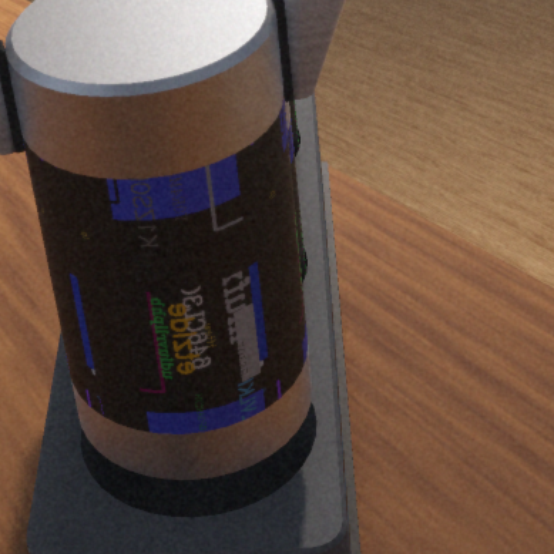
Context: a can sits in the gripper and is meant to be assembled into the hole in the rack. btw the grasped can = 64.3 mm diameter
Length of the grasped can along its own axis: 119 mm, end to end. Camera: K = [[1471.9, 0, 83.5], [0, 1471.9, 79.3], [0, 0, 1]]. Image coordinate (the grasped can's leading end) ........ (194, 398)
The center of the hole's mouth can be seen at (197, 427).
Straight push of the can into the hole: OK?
Yes. It's lined up and straight, so push it straight in.
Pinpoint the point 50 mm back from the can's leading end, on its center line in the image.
(172, 252)
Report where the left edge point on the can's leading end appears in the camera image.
(86, 414)
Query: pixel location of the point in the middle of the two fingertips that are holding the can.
(153, 121)
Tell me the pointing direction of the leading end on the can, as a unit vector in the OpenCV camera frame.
[0.15, 0.86, 0.49]
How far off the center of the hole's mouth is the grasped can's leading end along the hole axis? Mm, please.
11 mm
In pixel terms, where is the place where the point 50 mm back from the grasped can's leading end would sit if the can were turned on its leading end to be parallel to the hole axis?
(171, 252)
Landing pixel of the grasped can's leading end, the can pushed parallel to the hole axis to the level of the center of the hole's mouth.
(198, 427)
